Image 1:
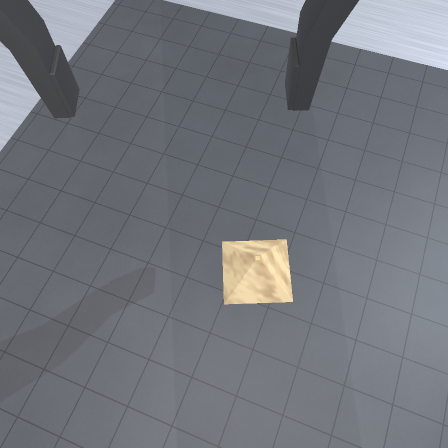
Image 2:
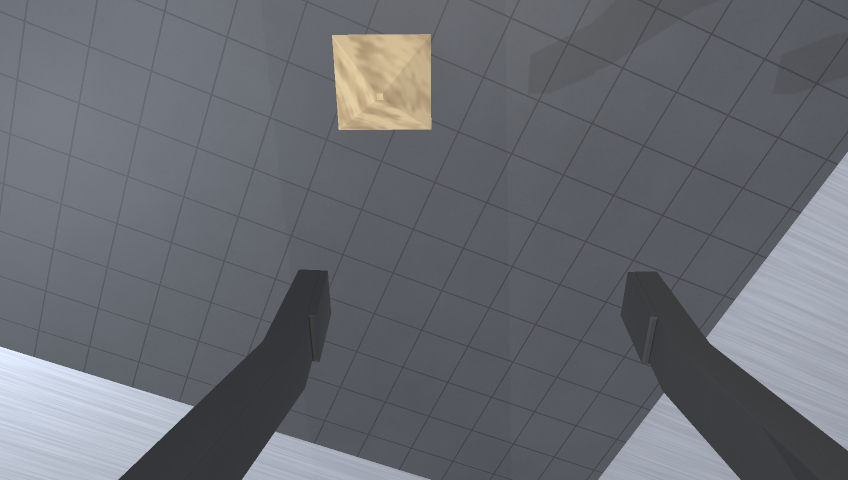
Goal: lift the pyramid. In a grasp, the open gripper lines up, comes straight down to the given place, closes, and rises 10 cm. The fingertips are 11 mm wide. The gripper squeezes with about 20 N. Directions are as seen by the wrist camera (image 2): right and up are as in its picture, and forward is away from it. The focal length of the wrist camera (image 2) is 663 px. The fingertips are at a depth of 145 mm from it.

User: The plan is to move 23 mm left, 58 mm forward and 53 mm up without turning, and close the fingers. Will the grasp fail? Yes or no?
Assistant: Yes

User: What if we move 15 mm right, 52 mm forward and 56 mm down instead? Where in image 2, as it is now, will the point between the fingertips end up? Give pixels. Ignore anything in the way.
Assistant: (514, 465)

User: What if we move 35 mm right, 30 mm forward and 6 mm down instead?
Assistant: (601, 306)
